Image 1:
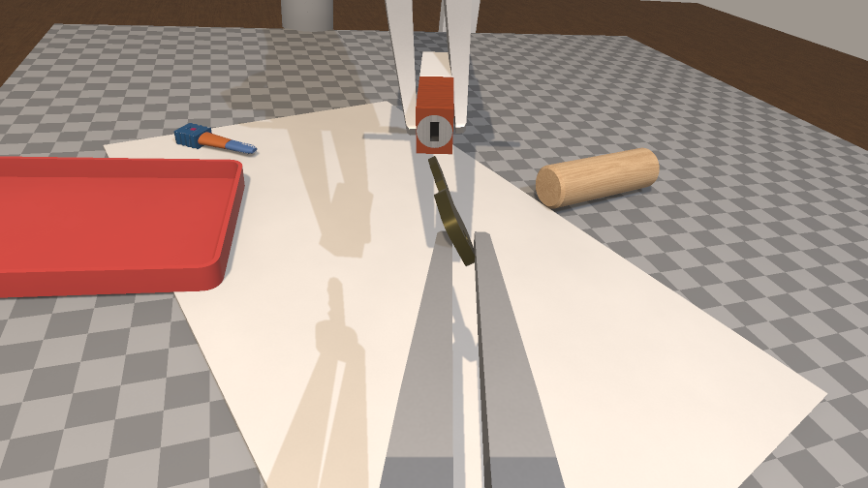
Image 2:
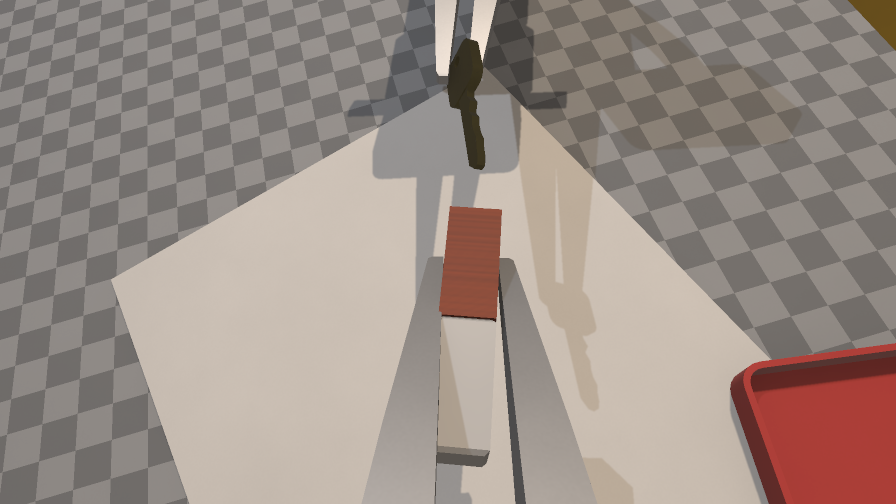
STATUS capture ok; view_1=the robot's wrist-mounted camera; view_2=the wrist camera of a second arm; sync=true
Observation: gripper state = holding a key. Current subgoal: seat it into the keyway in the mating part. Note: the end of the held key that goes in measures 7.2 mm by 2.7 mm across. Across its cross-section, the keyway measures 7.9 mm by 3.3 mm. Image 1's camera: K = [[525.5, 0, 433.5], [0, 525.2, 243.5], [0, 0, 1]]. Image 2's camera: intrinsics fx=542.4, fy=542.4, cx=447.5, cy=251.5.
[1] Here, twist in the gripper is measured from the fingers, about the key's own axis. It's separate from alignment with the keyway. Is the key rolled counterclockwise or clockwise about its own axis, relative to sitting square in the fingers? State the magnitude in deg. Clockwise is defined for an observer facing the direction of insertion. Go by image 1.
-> Counterclockwise, 24°
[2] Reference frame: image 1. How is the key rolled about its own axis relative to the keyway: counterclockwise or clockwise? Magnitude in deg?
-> Counterclockwise, 24°
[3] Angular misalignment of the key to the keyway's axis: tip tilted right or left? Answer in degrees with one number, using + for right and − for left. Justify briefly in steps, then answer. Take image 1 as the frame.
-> Tip at (432, 159)
30 mm back along its center line: (449, 209)
If it were straight, that would be at (430, 210)
The difference has a component of 19.7 px right
At about 3.38 px/mm, that's 19.7 / 3.38 = 5.8 mm
Its tail end leans asin(5.8 / 30) = 11° that way, so its tip points left
So: -11
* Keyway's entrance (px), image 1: (434, 131)
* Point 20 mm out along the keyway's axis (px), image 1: (432, 158)
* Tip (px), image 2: (479, 167)
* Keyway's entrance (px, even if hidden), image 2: (475, 226)
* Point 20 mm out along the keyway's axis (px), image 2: (479, 169)
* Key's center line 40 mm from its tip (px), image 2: (463, 72)
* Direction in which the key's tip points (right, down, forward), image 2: [0.11, 0.87, -0.49]
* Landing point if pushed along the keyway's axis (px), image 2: (475, 226)
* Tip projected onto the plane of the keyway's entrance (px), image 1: (434, 132)
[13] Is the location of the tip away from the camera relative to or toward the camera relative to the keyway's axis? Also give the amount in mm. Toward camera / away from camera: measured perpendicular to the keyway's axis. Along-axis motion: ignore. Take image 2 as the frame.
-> Away, 0.1 mm
